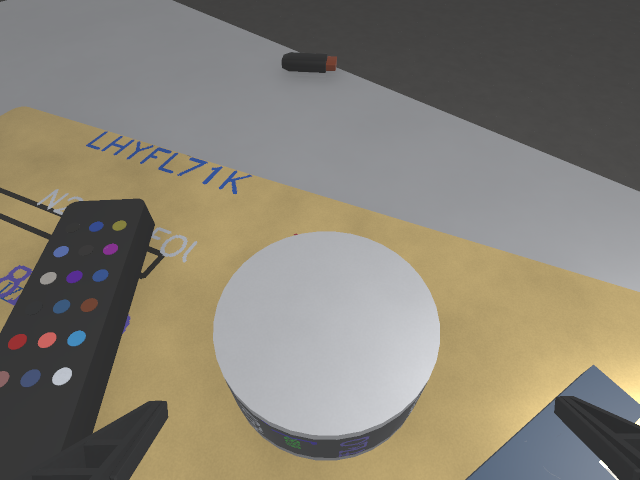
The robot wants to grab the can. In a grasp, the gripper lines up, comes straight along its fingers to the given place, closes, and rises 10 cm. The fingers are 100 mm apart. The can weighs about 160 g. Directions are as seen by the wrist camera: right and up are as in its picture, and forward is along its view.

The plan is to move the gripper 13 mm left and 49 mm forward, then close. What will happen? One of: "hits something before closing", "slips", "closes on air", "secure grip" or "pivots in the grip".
secure grip

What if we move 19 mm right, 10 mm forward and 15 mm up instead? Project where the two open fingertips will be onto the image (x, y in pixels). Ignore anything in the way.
(247, 340) and (597, 335)

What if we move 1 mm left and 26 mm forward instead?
(196, 373) and (503, 370)

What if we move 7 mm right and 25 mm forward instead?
(218, 374) and (528, 370)
